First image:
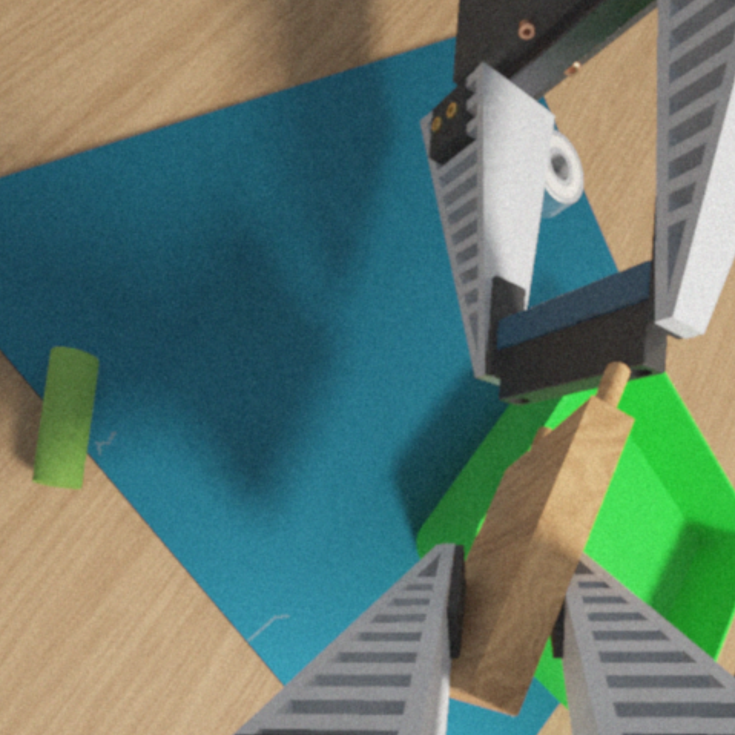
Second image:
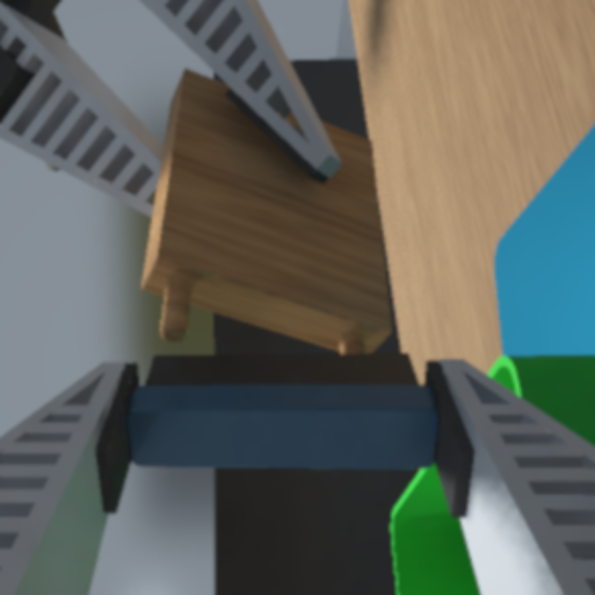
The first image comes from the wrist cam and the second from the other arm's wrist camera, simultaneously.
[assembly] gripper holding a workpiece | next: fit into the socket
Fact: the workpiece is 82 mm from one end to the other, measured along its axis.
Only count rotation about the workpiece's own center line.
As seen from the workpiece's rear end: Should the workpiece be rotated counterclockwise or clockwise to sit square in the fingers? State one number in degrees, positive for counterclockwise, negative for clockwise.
22
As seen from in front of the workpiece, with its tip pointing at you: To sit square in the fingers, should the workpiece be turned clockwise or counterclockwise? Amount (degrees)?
clockwise, 22°
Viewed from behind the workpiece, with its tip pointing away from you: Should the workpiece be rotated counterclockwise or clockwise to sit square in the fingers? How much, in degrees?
counterclockwise, 22°
